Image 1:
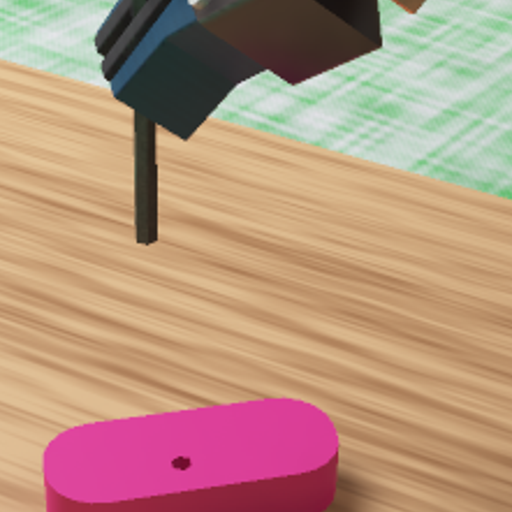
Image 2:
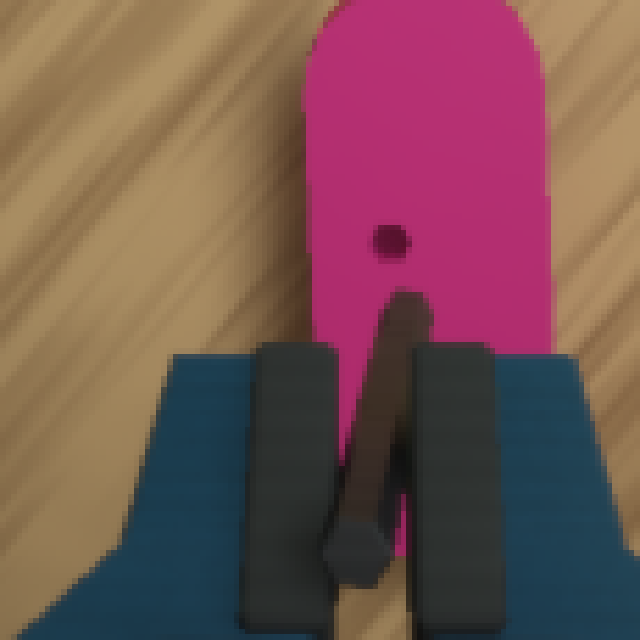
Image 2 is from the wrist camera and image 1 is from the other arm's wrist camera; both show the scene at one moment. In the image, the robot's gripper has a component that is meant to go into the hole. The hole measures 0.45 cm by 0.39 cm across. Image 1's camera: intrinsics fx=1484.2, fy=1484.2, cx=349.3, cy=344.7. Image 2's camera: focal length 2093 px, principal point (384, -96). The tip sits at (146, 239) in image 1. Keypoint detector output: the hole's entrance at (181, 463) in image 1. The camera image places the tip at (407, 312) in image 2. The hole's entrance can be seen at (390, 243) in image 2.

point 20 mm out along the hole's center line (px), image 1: (180, 383)
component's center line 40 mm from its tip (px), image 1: (144, 38)
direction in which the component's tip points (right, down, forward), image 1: [-0.08, 0.77, 0.63]
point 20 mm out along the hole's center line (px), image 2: (391, 288)
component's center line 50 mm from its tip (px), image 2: (358, 540)
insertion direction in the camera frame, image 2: [0.00, -0.05, 1.00]
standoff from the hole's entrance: 53 mm
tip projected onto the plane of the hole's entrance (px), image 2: (400, 188)
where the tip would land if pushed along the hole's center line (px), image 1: (152, 463)

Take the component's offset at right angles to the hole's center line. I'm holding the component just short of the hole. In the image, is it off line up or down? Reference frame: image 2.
up

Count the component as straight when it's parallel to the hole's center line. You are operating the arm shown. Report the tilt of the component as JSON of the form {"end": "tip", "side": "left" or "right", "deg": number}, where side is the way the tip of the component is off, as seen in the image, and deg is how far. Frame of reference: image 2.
{"end": "tip", "side": "right", "deg": 4}

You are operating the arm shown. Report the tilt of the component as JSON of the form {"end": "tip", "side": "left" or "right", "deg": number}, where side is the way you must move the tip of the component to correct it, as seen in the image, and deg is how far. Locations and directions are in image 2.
{"end": "tip", "side": "left", "deg": 4}

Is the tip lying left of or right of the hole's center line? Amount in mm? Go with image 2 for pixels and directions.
right, 1 mm

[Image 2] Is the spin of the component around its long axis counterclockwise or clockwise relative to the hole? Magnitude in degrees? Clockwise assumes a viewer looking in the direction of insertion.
Hard to tell from this view: probably between 25 degrees clockwise and 7 degrees counterclockwise. A closer look or another angle would help.

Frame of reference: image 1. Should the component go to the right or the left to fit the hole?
It should go to the right.

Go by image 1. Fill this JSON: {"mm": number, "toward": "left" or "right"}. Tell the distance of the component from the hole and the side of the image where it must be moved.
{"mm": 6, "toward": "right"}
